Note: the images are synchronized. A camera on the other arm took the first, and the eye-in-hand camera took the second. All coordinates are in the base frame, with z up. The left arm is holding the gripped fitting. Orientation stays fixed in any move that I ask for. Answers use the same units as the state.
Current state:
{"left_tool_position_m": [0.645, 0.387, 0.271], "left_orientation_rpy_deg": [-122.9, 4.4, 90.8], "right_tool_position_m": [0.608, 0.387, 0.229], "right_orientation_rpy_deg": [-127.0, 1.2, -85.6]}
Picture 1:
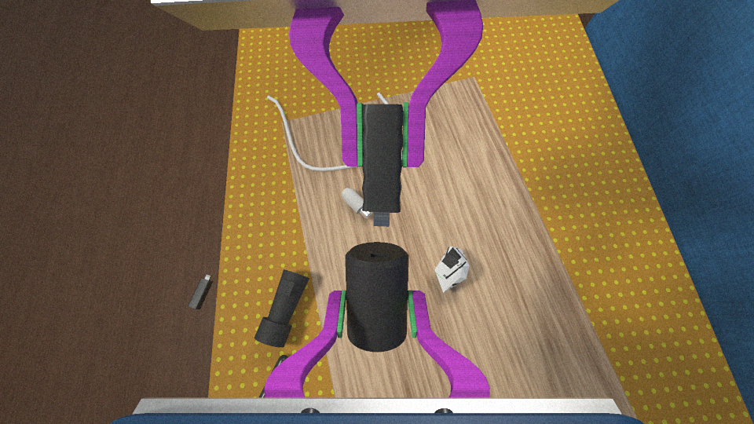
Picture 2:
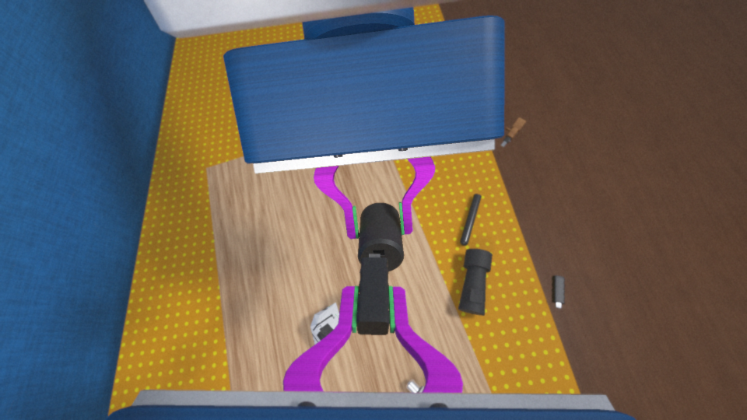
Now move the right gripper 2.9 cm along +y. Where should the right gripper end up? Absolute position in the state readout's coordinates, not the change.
[0.608, 0.416, 0.229]

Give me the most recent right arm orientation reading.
[-127.0, 1.2, -85.6]
